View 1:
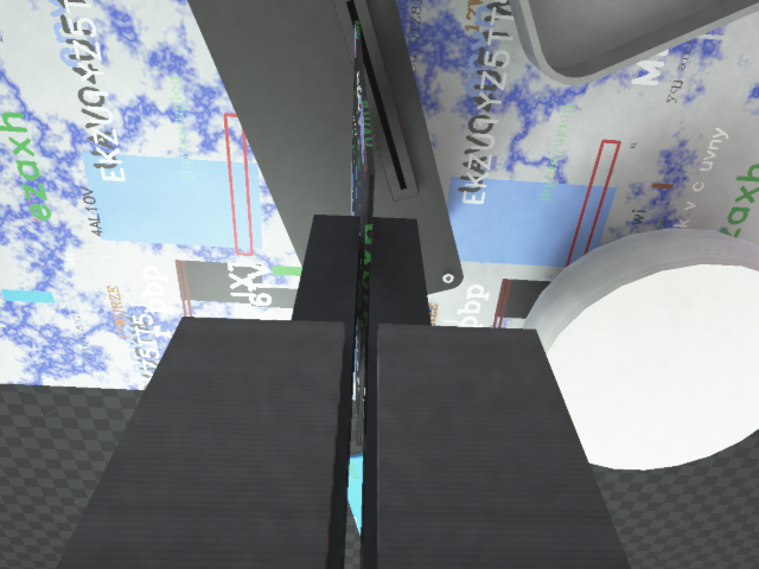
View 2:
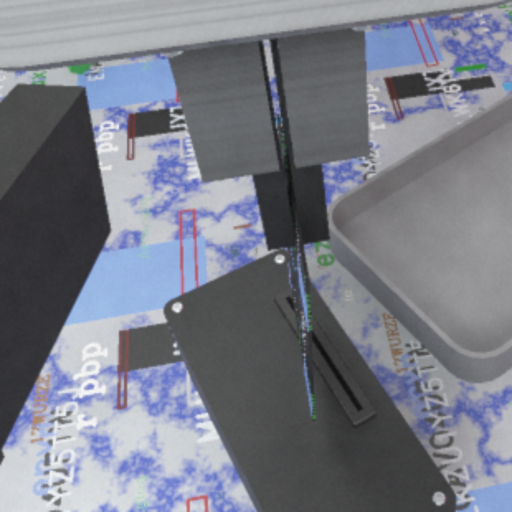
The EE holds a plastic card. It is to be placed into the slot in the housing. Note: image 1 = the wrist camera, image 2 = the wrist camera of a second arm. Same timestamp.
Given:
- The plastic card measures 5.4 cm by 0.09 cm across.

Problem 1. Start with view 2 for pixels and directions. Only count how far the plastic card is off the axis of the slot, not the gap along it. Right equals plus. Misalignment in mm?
-6.7 mm

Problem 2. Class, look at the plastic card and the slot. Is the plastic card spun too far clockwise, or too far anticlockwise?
clockwise

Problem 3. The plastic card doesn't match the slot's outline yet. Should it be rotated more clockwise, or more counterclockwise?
It should be rotated more counterclockwise.

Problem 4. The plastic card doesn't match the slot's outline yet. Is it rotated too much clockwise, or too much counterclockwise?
It's rotated too much clockwise.

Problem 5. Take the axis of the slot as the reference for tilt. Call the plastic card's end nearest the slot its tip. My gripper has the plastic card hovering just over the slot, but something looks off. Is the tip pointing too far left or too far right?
Too far left.

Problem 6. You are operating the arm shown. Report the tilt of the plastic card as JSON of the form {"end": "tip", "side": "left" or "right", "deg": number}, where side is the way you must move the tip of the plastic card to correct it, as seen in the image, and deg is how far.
{"end": "tip", "side": "right", "deg": 3}

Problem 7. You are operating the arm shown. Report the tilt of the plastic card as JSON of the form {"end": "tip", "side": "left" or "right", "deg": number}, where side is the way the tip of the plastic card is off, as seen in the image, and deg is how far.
{"end": "tip", "side": "left", "deg": 3}

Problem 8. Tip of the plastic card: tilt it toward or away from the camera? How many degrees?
Toward, 5°

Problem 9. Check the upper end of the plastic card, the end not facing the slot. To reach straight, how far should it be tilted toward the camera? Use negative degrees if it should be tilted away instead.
-5°

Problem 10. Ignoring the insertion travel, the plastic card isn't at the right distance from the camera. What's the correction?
Move it farther from the camera.

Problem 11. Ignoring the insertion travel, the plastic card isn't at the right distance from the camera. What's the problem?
It's too close to the camera.

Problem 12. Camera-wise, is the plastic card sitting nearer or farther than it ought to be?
nearer
